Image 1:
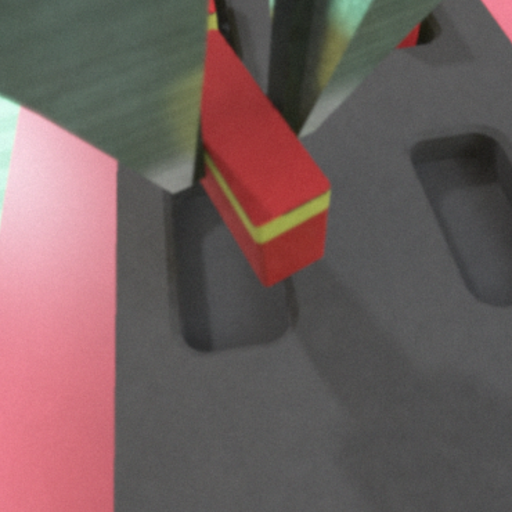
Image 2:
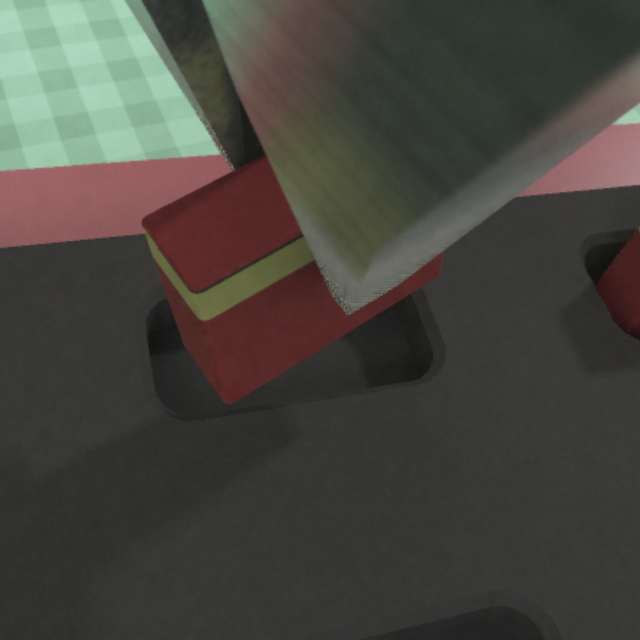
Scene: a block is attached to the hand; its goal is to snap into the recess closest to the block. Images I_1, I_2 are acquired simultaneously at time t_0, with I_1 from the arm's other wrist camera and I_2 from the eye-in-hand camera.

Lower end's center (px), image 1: [246, 195]
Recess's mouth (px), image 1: [224, 244]
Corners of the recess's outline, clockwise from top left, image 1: [168, 173], [259, 159], [295, 335], [180, 353]
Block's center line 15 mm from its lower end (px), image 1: [237, 140]
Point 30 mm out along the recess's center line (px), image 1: [201, 111]
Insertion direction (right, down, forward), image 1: [0.08, 0.62, 0.78]
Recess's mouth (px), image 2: [293, 332]
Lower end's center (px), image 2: [314, 307]
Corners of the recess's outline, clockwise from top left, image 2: [140, 294], [403, 263], [445, 371], [159, 416]
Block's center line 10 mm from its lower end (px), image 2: [310, 250]
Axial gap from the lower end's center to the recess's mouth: 12.4 mm
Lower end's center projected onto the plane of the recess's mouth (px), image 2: [299, 363]
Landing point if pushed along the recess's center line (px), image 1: [251, 242]
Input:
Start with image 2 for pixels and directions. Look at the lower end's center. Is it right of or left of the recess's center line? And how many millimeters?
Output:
1.7 mm right
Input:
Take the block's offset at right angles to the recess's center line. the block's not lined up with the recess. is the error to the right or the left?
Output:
to the right
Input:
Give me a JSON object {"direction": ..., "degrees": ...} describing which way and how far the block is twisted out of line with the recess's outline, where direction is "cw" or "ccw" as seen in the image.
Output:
{"direction": "ccw", "degrees": 20}
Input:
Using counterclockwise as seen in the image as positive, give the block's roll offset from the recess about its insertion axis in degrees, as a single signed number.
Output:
20
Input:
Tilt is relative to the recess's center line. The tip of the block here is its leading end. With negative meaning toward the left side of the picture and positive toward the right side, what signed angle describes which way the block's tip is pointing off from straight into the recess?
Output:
+11°
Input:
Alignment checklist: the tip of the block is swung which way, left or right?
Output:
right
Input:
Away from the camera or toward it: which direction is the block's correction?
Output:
Away from the camera.
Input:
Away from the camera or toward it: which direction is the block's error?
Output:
Toward the camera.
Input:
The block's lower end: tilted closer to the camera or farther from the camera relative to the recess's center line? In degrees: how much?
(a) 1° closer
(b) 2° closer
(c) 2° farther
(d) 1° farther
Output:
c
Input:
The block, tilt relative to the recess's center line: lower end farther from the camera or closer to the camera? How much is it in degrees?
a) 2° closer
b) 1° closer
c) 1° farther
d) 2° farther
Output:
d
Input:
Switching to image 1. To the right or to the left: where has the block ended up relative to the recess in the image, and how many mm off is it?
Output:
To the right, 4.5 mm
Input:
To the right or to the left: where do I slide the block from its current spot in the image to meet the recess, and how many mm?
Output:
To the left, 4.5 mm
